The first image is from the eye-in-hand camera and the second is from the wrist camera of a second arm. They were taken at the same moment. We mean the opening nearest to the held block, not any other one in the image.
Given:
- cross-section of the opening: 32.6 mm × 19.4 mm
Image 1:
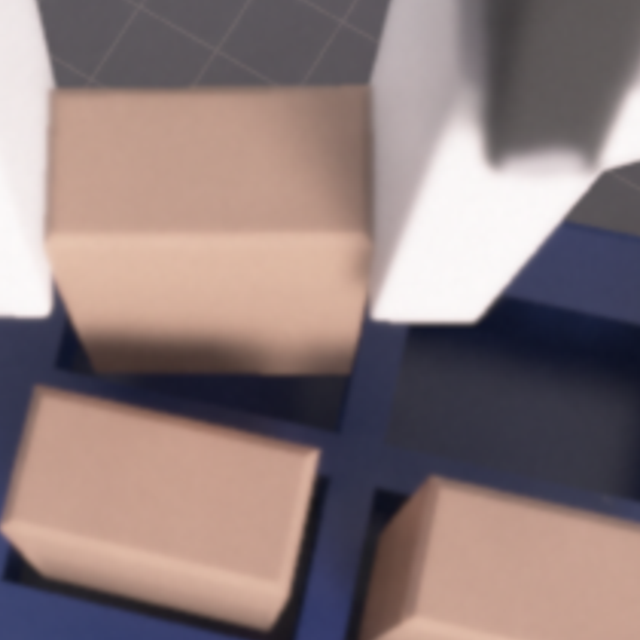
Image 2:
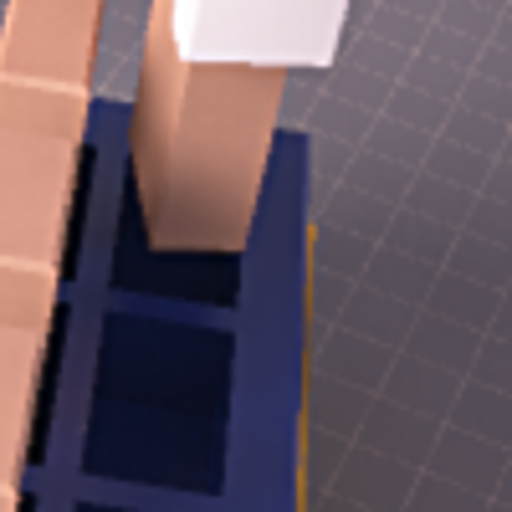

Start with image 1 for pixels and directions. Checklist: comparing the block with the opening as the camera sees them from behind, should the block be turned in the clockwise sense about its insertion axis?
Yes
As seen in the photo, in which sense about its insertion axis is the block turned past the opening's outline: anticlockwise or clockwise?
anticlockwise
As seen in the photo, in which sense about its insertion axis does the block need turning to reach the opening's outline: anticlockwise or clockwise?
clockwise
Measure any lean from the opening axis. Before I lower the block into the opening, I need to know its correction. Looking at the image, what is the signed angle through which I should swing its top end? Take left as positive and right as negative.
-2°
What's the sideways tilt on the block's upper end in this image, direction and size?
Left, 2°
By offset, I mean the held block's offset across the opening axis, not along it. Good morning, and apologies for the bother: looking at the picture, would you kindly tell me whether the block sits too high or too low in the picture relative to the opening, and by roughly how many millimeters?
Too low, by 1.0 mm
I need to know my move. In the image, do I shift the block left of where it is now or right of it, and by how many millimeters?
Left of it, 0.8 mm
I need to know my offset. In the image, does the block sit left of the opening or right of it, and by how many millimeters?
Right of it, 0.8 mm
